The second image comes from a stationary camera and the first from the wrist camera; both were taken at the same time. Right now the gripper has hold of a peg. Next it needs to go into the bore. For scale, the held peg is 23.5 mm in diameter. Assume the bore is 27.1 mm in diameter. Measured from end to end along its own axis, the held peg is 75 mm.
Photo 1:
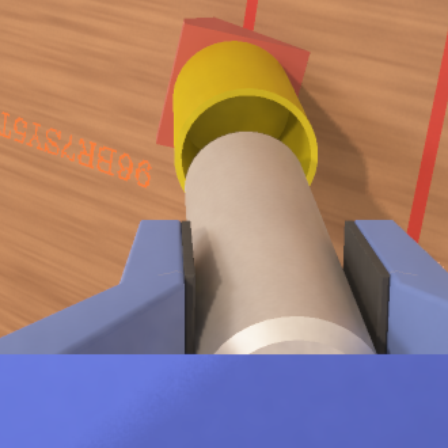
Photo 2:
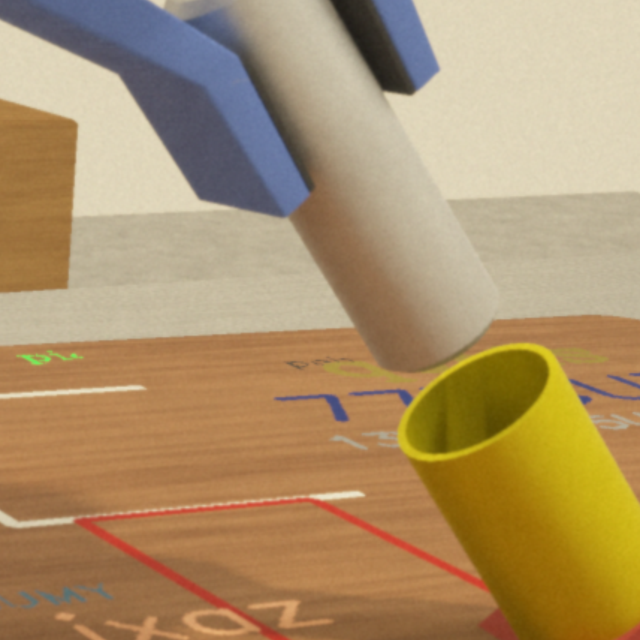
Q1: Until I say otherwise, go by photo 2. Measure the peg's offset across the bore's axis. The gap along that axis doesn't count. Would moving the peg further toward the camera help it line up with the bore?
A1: Yes
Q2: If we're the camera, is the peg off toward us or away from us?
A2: away from us
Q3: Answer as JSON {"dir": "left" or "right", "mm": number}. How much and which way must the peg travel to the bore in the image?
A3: {"dir": "left", "mm": 0.6}
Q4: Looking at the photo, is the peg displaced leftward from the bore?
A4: No
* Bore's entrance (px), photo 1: (246, 157)
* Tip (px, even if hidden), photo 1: (244, 185)
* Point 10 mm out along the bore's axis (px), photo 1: (250, 174)
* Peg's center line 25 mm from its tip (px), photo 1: (256, 238)
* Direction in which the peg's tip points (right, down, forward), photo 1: [0.00, -0.29, 0.96]
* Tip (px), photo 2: (442, 335)
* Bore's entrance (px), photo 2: (476, 400)
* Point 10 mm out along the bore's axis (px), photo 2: (449, 355)
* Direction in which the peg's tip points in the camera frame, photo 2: [0.48, 0.77, 0.41]
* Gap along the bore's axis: 13.1 mm
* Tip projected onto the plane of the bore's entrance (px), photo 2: (477, 394)
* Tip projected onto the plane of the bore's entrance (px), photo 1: (239, 162)
